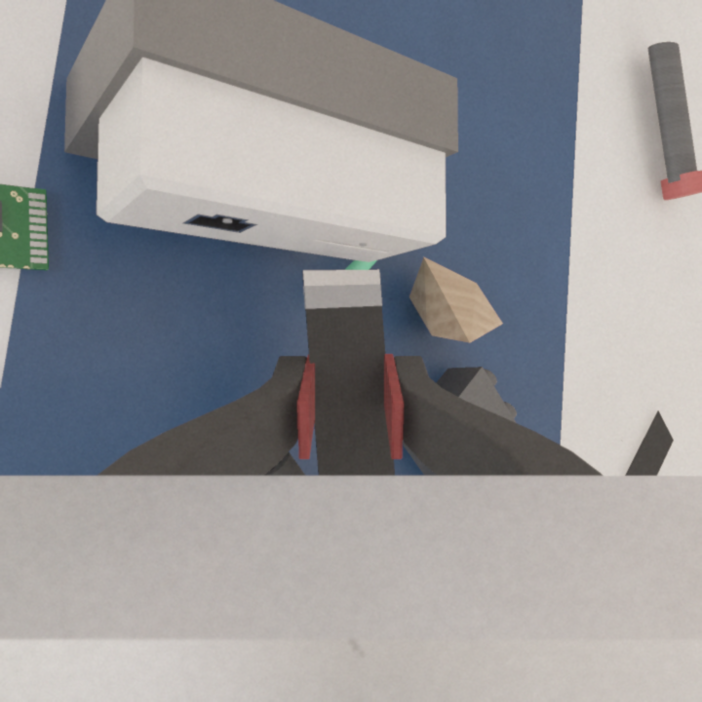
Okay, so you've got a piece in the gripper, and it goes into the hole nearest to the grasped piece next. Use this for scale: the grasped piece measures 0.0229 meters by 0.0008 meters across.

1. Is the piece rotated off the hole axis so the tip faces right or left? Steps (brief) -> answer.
Tip at [341, 270]
50 mm back along its center line: [356, 454]
If it were straight, that would be at [341, 456]
The difference has a component of 14.6 px right
At about 3.72 px/mm, that's 14.6 / 3.72 = 3.9 mm
Its tail end leans asin(3.9 / 50) = 4° that way, so its tip points left
Final answer: Left

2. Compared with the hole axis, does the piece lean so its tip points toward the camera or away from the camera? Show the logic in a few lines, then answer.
If it were straight, the piece would be seen about 79° from end-on
It's seen about 82° from end-on
Its tail end leans 82 - 79 = 3° away from the camera, so its tip points toward the camera
Final answer: Toward

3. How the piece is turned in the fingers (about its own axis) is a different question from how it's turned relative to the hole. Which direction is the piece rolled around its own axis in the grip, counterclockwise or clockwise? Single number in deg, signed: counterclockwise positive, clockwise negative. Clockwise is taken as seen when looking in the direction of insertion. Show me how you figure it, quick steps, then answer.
Across its tip, its midline runs from [303, 270] to [378, 270]
Square in the fingers, that would run from [300, 273] to [383, 267]
So it's rolled about 26° clockwise
Final answer: -26

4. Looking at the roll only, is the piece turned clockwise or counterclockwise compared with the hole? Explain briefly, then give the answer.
Across its tip, its midline runs from [303, 270] to [378, 270]
Matched to the hole, that would run from [306, 269] to [374, 271]
So it's rolled about 10° counterclockwise
Final answer: Counterclockwise

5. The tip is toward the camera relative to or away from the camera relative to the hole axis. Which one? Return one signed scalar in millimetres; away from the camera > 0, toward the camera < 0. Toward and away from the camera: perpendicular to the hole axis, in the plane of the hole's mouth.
5.2

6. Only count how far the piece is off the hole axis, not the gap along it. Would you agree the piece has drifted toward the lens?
No

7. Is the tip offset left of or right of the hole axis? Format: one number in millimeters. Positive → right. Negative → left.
-3.3

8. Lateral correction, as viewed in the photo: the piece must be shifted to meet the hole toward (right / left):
Right
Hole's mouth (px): [353, 246]
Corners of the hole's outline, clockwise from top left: [314, 240], [317, 239], [390, 251], [386, 252]
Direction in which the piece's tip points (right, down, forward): [-0.08, -1.00, 0.00]
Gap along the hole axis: 5.4 mm
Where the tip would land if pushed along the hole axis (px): [341, 250]
